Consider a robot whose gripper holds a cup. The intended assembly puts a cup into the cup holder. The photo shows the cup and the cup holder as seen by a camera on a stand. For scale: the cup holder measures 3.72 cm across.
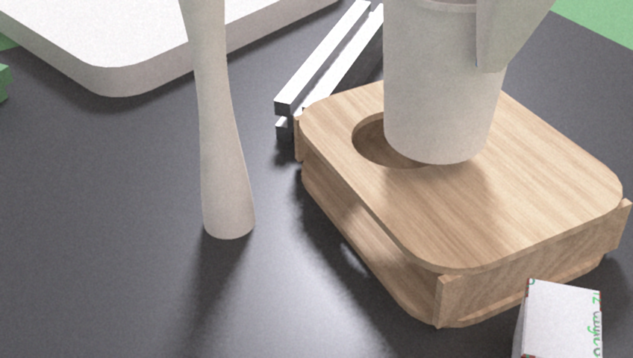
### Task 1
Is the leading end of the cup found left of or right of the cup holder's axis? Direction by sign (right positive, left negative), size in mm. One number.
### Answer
11.5
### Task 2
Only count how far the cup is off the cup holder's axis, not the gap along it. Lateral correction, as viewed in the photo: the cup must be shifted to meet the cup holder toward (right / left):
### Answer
Left
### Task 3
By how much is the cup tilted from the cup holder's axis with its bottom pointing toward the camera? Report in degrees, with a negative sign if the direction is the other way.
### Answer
-2.5
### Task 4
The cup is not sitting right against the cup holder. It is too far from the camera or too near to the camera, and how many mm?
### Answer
Too near to the camera, by 10.7 mm.
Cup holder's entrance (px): (401, 137)
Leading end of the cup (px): (435, 131)
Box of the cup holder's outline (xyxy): [351, 110, 452, 168]
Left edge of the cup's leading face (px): (384, 126)
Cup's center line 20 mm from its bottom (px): (441, 82)
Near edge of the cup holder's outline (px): (398, 168)
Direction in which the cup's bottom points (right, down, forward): [0.01, 0.75, 0.66]
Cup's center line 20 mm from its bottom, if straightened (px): (440, 81)
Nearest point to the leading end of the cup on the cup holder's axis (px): (403, 111)
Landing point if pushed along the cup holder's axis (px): (432, 157)
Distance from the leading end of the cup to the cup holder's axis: 15.7 mm
